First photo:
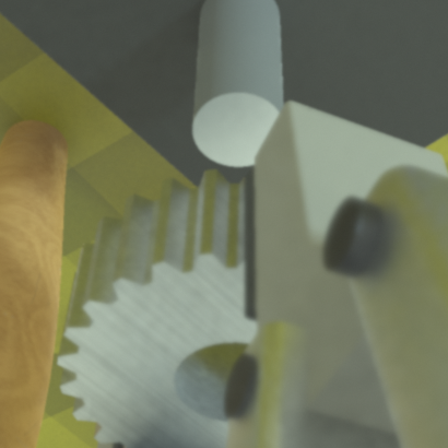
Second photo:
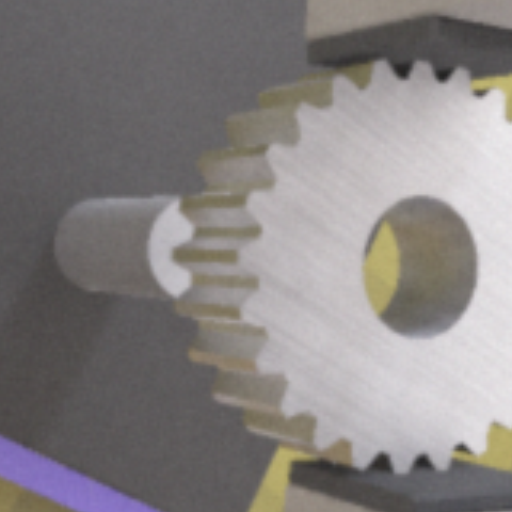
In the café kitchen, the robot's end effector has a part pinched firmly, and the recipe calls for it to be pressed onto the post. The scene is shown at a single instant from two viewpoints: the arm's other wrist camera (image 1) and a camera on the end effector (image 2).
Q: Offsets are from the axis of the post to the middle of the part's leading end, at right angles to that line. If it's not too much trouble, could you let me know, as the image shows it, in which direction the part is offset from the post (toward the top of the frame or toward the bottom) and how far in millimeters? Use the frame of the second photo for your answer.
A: Toward the bottom of the frame, 0.9 mm
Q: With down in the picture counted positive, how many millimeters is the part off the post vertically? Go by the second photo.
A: 0.9 mm
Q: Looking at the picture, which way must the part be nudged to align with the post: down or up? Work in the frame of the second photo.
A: Up
